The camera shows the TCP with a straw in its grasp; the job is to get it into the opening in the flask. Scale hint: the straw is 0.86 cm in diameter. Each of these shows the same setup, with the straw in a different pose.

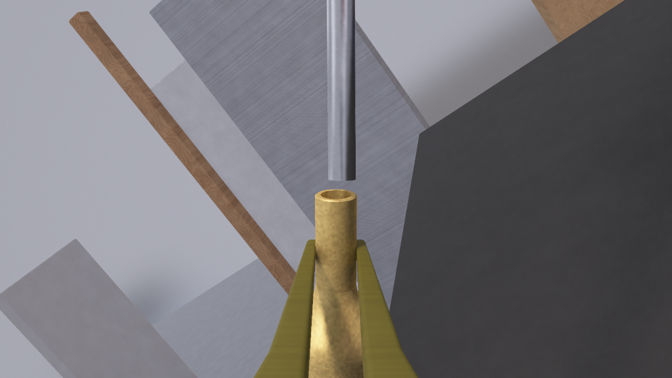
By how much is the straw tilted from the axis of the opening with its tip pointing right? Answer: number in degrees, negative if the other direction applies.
0

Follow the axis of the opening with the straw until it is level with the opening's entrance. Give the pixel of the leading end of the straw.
x=341, y=196

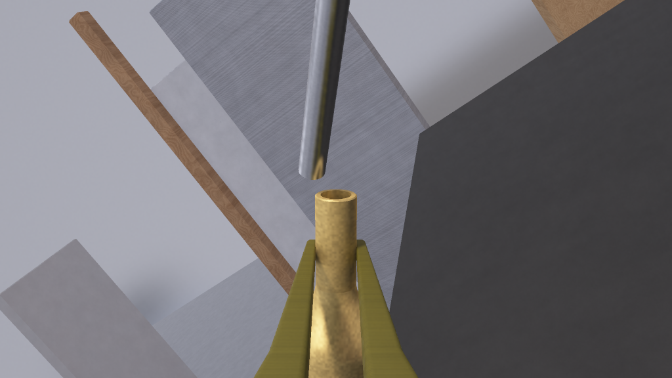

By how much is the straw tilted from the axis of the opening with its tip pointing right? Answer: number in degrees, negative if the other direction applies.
-6

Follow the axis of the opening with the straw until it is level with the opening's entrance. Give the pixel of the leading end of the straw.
x=312, y=193

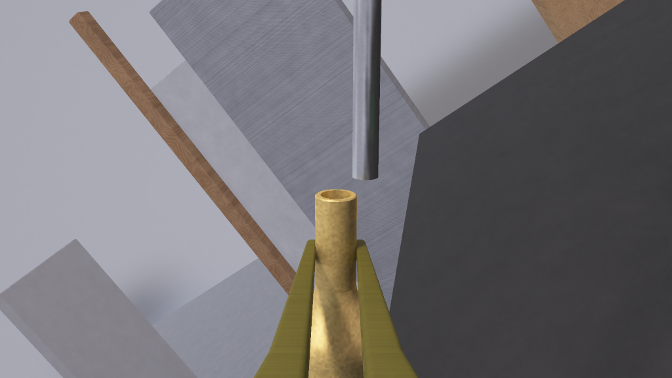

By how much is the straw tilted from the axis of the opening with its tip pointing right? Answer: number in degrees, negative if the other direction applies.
0

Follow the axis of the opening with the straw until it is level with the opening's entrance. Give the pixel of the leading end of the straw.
x=365, y=187

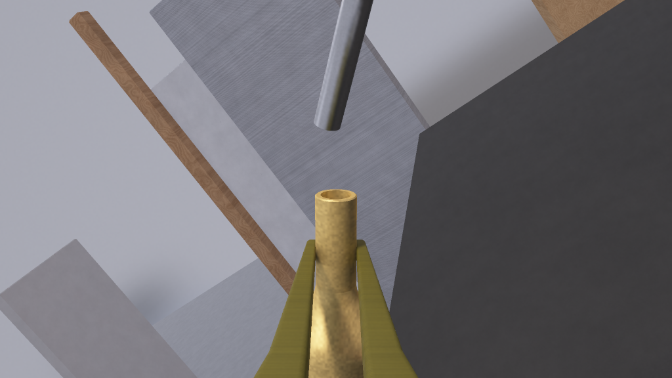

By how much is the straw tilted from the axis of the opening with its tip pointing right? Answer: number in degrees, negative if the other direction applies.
-13

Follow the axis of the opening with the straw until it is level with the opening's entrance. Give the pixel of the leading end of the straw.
x=327, y=191

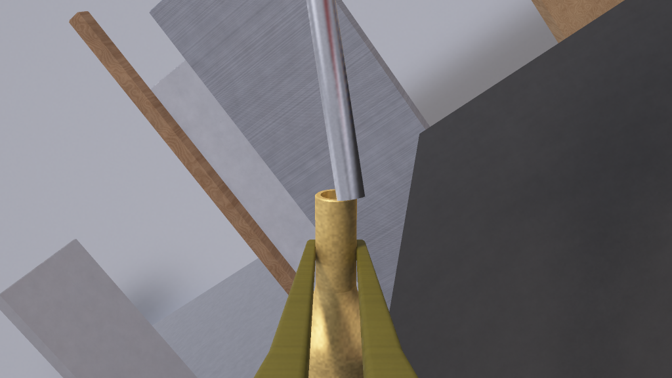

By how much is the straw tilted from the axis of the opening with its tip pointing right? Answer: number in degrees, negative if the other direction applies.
9

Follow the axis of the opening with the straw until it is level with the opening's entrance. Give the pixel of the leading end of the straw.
x=350, y=204

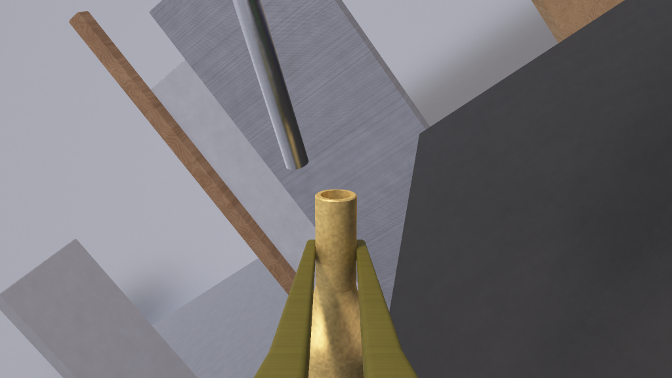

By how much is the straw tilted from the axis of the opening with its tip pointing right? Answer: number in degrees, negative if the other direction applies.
14

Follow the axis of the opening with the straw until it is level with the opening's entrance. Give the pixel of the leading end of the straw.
x=297, y=171

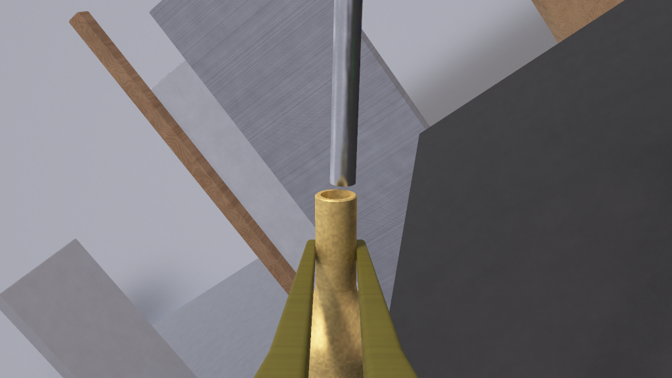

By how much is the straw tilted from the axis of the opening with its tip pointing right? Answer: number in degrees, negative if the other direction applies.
-2

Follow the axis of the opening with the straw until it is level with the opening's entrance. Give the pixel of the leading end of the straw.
x=342, y=187

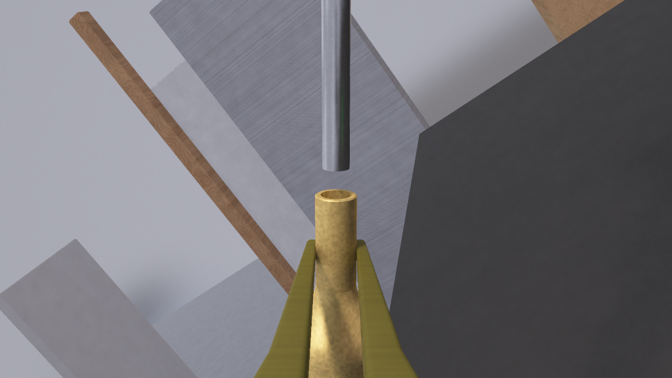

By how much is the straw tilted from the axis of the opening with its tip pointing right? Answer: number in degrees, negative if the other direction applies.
0

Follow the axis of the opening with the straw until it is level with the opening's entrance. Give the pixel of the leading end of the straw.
x=336, y=194
